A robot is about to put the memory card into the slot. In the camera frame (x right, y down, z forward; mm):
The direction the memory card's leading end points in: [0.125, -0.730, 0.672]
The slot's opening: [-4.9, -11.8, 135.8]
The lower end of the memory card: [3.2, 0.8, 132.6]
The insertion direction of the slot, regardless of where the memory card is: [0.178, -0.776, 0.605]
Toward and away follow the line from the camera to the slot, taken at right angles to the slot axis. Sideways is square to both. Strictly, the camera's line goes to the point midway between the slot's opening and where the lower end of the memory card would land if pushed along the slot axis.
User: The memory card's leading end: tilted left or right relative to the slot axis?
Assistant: Left
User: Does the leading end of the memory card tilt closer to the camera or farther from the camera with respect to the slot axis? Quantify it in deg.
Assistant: Farther, 5.1°
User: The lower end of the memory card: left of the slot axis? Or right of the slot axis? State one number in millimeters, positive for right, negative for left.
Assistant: 10.8
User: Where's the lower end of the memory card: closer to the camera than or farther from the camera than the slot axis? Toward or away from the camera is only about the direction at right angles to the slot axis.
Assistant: Farther
